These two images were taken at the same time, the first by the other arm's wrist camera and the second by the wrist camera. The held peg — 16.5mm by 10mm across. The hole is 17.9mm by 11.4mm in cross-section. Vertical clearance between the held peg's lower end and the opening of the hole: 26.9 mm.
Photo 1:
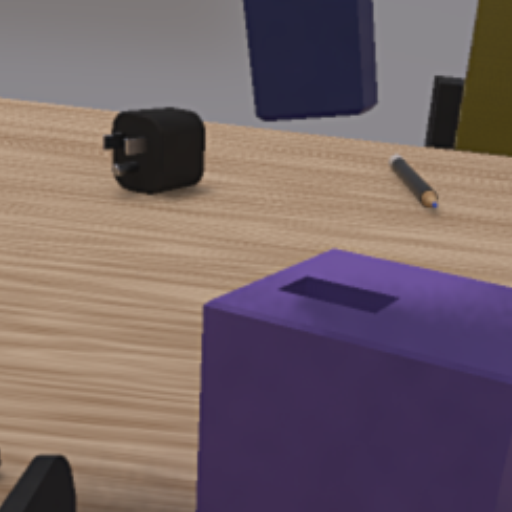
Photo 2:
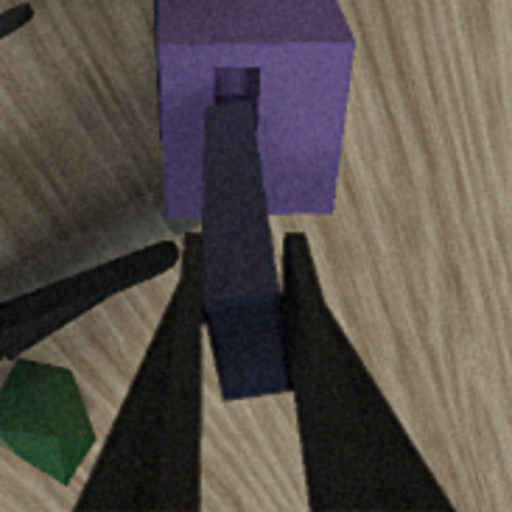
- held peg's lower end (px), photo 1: [318, 115]
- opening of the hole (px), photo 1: [339, 293]
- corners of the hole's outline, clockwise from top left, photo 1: [276, 289], [306, 275], [401, 297], [375, 313]
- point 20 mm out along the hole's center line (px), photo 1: [353, 168]
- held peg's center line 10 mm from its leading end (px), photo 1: [312, 42]
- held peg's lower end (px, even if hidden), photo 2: [233, 138]
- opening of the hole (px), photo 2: [236, 100]
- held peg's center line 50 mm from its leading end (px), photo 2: [241, 246]
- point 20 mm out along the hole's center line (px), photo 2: [243, 142]
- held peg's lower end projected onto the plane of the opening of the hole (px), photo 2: [225, 80]
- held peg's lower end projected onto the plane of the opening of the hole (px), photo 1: [302, 290]
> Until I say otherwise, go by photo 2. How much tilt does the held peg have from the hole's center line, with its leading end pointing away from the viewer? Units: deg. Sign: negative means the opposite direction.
11
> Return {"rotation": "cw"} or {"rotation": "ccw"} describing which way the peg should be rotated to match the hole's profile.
{"rotation": "cw"}
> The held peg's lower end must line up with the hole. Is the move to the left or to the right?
right
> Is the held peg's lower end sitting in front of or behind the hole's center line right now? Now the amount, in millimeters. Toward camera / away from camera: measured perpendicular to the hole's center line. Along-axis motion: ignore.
in front, 6 mm
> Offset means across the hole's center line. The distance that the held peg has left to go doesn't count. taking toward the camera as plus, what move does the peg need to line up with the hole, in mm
-6 mm
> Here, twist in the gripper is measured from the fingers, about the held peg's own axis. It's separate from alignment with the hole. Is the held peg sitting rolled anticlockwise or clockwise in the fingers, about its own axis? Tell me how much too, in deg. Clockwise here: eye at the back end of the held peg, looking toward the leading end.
anticlockwise, 11 degrees
